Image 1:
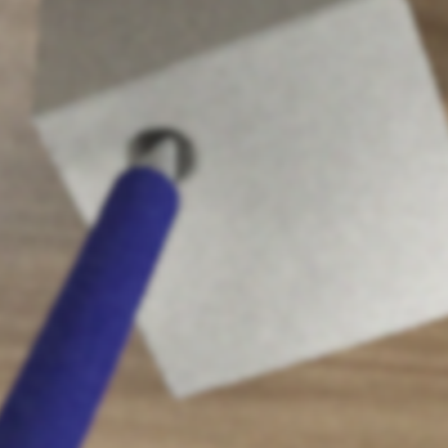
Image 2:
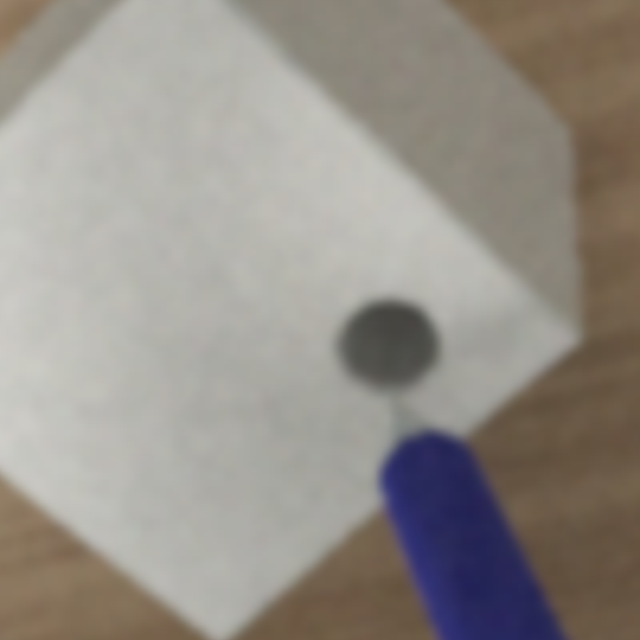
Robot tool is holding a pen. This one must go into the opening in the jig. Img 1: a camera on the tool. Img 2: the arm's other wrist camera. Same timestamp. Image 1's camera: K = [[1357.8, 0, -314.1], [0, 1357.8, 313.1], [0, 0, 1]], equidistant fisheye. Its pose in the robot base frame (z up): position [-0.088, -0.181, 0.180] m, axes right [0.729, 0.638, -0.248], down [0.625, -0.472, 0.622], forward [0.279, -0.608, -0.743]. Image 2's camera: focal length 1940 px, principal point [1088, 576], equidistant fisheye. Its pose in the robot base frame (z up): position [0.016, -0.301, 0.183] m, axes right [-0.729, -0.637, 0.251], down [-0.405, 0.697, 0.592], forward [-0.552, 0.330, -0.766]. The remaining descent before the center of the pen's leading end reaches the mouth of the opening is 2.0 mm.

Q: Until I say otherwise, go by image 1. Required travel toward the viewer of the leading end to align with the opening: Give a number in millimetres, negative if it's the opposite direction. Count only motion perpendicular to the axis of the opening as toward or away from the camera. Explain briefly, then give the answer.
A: Image 1: leading end at [169, 141], opening at [159, 160]
Image 2: leading end at [395, 401], opening at [390, 347]
Let g be the gap along the axis, d the offset away from image 1's camera, and s the offset to the right in image 1
s ≈ 1.3 mm
In image 1 it looks -2.1 mm out along the axis: 0.53 g + 0.85 d - 0.01 s = -2.1
In image 2 it looks 4.4 mm out along the axis: 0.5 g - 0.74 d + 0.45 s = 4.4
Solving: g = 2.1 mm, d = -3.8 mm
Answer: -3.8
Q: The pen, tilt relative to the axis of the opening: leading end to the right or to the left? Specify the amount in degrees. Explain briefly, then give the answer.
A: Leading end at [169, 141]
30 mm back along its center line: [104, 290]
If it were straight, that would be at [180, 304]
The difference has a component of 75.8 px to the left
At about 10.23 px/mm, that's 75.8 / 10.23 = 7.4 mm
Its rear end leans asin(7.4 / 30) = 14° that way, so its leading end points to the right
Answer: Right, 14°
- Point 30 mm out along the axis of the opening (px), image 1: [168, 322]
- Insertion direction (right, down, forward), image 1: [0.25, -0.62, 0.74]
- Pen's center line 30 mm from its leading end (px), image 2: [482, 596]
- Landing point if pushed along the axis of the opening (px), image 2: [396, 389]
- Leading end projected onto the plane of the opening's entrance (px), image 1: [168, 131]
